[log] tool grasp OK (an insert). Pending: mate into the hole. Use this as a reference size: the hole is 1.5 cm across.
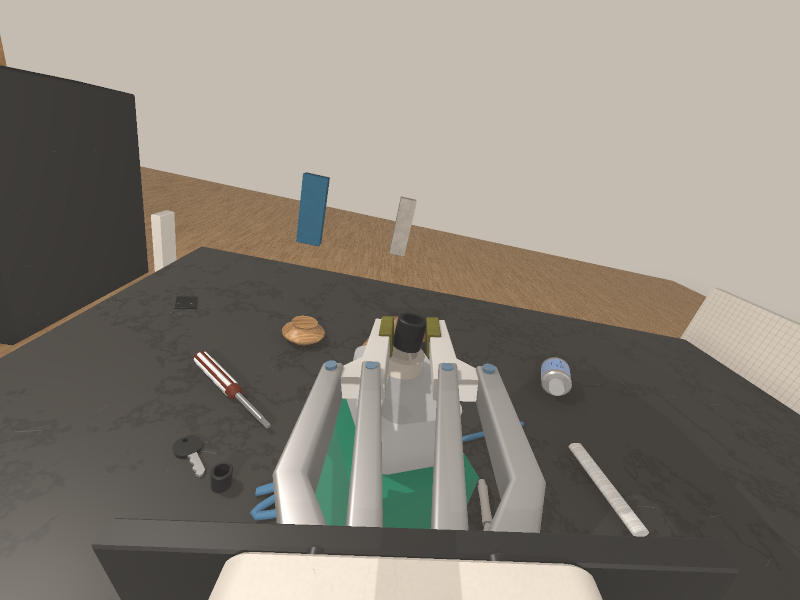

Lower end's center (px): [406, 345]
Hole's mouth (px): [402, 351]
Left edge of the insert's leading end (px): [392, 341]
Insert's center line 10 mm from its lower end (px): [411, 327]
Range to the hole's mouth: 17.1 cm
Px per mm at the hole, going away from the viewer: 1.1
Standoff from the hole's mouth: 2.9 mm
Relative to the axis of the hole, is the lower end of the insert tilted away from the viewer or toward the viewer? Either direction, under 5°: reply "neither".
neither
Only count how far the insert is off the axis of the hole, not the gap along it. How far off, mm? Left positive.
-1.0 mm
